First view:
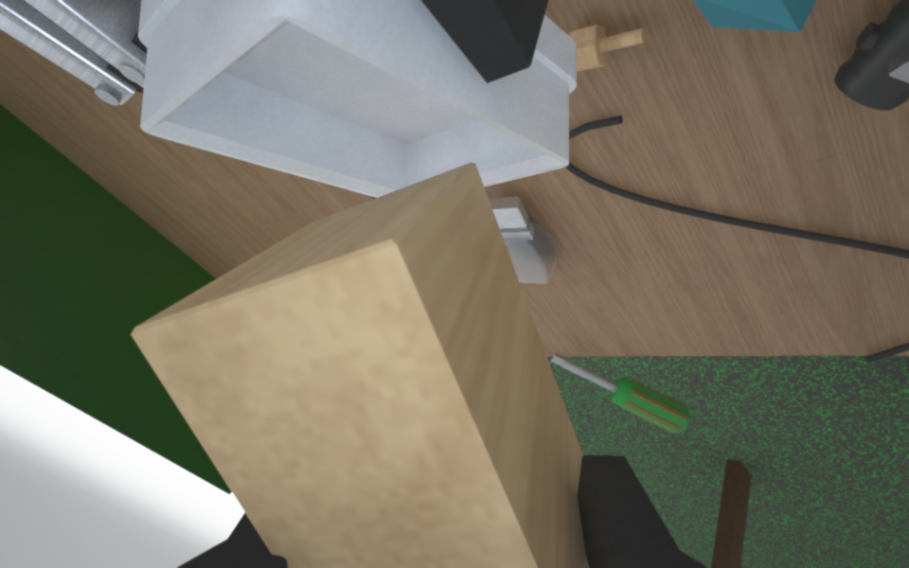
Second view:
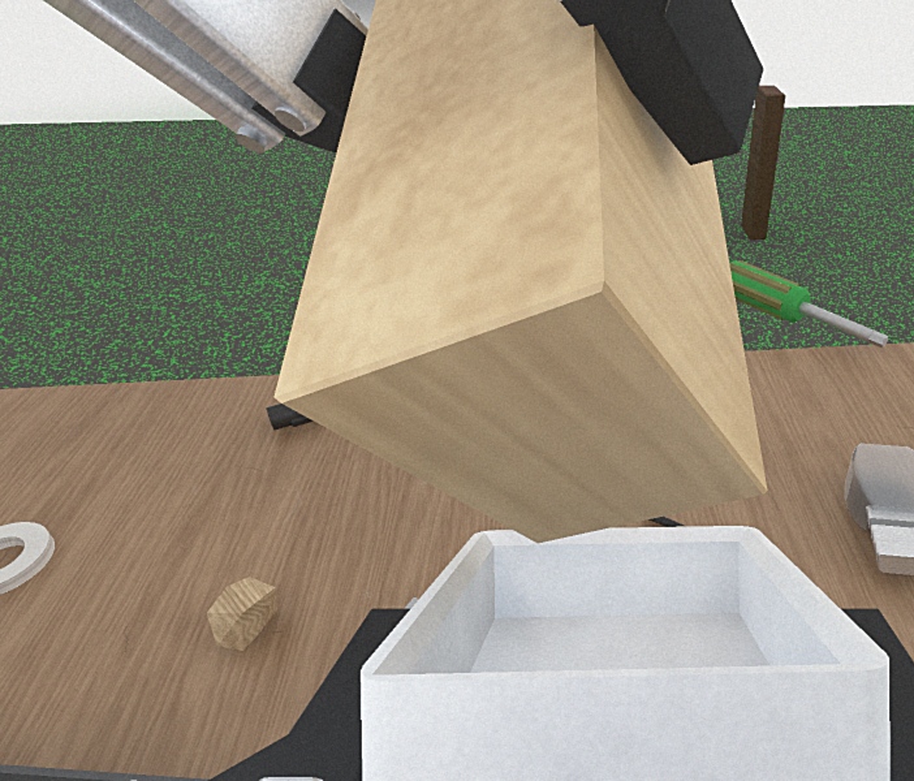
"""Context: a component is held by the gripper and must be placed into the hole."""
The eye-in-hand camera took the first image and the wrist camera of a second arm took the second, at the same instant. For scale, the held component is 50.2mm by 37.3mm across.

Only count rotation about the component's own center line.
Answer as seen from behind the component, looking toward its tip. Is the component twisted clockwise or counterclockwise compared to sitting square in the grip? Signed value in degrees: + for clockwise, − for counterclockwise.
-11
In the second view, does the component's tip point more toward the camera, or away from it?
toward
